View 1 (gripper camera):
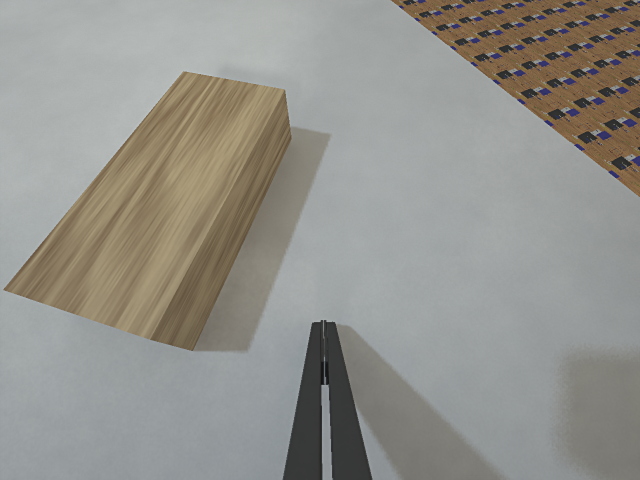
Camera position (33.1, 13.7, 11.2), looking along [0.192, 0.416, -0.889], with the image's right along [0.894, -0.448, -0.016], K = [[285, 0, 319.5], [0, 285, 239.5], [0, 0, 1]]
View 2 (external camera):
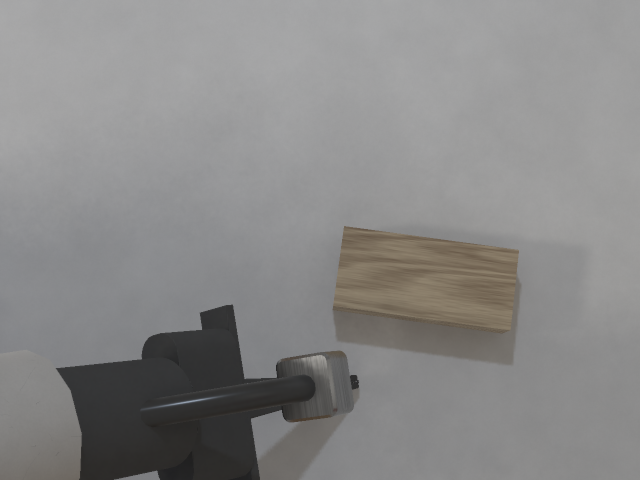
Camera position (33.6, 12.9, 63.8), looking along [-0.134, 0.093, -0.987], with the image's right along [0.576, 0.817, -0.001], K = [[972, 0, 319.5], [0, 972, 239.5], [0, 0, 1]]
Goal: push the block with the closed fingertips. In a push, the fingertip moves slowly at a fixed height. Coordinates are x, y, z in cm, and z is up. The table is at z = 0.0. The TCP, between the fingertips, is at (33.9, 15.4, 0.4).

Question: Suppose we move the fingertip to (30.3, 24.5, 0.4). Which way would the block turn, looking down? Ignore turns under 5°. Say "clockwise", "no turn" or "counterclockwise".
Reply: clockwise

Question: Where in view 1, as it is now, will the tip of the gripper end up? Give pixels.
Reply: (168, 187)
